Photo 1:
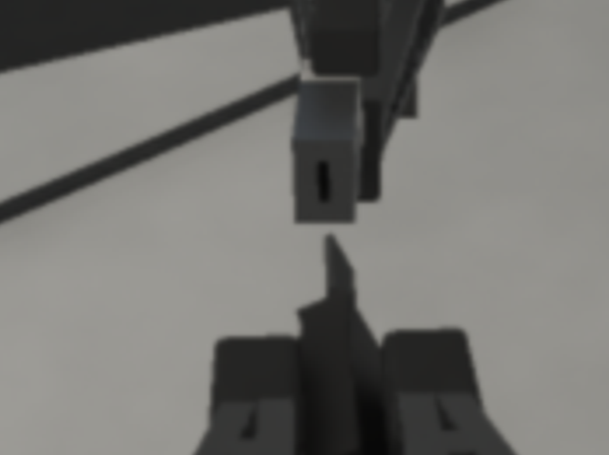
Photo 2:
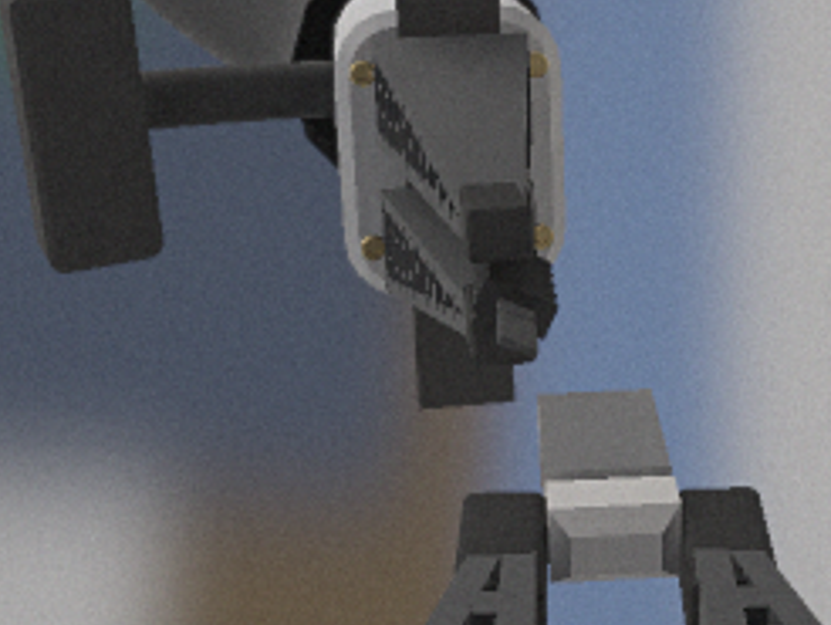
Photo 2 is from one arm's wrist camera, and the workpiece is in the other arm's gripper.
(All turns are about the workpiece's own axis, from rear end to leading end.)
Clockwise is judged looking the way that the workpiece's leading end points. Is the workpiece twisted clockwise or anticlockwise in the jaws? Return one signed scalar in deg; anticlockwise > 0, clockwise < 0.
25
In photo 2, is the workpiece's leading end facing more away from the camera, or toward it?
Toward
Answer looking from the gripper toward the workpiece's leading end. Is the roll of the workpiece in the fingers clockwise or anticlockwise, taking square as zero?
Anticlockwise
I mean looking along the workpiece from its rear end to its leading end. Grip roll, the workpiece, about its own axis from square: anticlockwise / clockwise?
Anticlockwise
